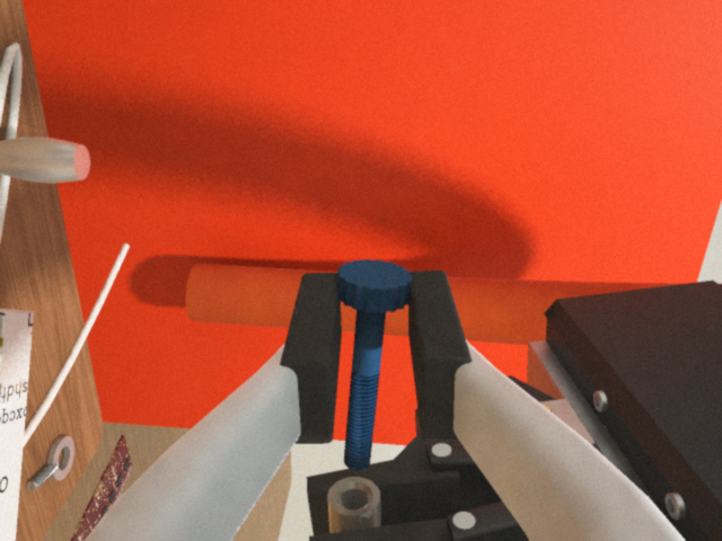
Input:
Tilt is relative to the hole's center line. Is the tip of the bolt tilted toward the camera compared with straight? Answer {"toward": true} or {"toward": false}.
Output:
{"toward": true}

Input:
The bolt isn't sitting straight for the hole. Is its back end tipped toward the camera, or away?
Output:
Away

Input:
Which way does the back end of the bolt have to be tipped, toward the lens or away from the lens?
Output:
Toward the lens

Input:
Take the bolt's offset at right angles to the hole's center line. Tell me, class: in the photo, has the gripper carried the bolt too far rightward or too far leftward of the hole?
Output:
It has carried it too far rightward.

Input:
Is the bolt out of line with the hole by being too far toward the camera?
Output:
No

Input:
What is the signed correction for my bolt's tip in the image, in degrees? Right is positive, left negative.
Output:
6°
